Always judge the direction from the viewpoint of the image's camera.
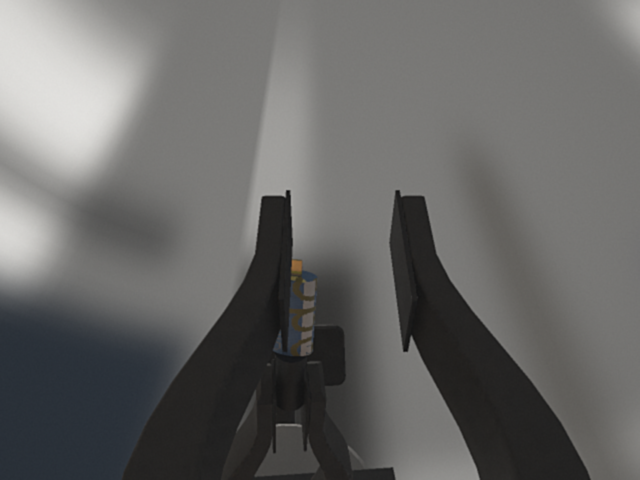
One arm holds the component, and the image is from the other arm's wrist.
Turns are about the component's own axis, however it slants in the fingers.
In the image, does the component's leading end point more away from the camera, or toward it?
Toward
